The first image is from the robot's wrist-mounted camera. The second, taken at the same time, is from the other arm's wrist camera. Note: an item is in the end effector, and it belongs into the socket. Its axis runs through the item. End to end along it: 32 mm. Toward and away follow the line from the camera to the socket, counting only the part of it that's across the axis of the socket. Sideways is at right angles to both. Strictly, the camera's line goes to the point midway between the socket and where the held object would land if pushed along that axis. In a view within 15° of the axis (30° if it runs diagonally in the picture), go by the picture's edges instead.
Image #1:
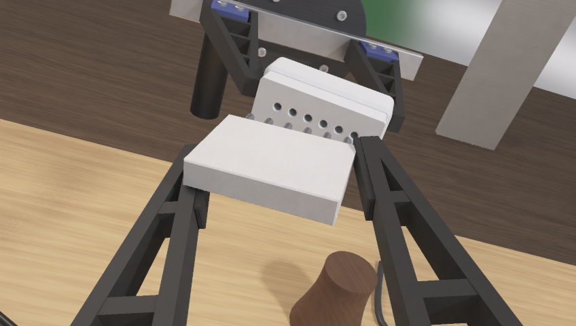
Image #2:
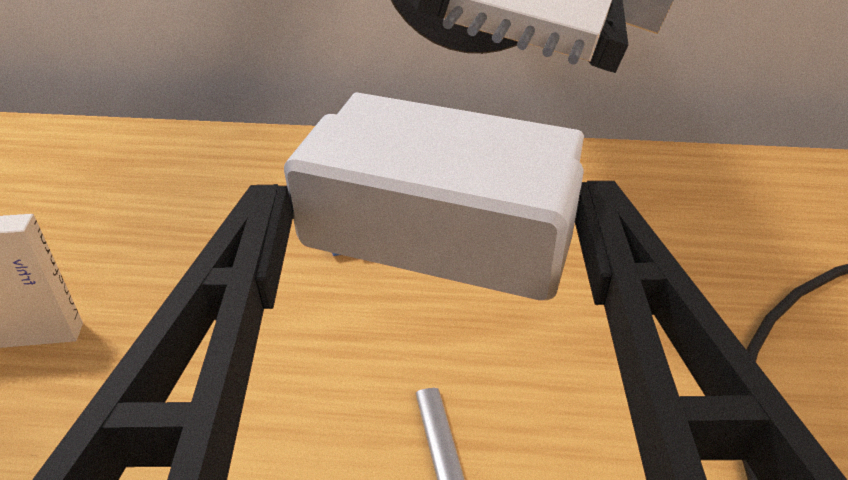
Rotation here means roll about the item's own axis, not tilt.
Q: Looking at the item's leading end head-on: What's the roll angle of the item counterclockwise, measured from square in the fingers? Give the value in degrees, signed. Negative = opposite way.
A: 10.2
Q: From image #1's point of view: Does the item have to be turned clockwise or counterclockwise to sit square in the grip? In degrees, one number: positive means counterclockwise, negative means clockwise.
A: 10.2
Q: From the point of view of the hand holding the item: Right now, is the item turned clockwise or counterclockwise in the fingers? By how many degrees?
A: clockwise, 10.2 degrees
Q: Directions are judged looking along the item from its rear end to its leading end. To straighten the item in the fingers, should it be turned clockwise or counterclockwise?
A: counterclockwise
